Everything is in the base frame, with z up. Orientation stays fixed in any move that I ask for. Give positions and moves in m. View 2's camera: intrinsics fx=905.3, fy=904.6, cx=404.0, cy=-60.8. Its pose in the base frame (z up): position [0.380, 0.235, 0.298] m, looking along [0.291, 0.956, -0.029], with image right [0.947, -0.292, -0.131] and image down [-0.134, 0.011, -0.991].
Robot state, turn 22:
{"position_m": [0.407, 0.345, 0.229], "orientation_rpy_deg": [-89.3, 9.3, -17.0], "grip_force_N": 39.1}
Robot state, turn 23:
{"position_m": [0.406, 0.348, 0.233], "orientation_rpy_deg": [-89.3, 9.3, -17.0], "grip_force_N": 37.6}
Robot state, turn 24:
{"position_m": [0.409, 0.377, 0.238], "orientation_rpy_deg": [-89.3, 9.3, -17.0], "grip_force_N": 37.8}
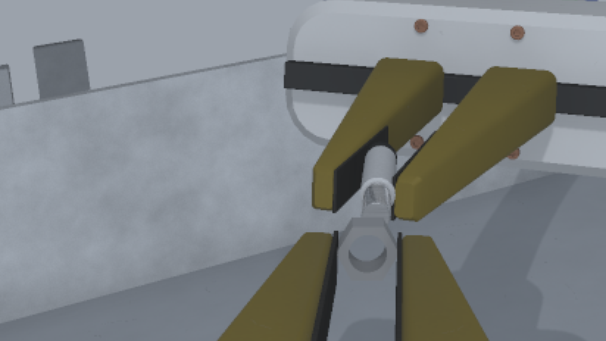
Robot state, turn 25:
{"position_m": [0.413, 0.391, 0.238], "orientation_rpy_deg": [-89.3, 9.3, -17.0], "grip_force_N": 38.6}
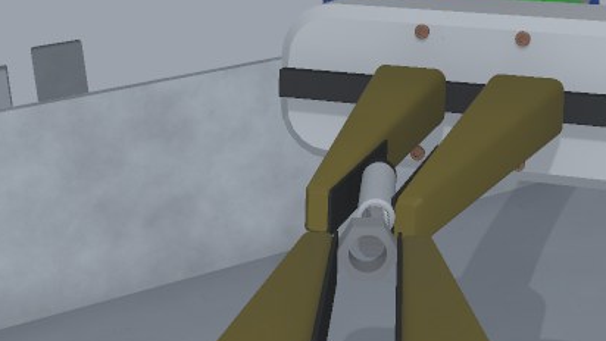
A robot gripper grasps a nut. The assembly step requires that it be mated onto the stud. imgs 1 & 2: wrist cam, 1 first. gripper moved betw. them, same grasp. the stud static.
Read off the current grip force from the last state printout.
38.6 N
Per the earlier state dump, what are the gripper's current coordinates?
[0.413, 0.391, 0.238]
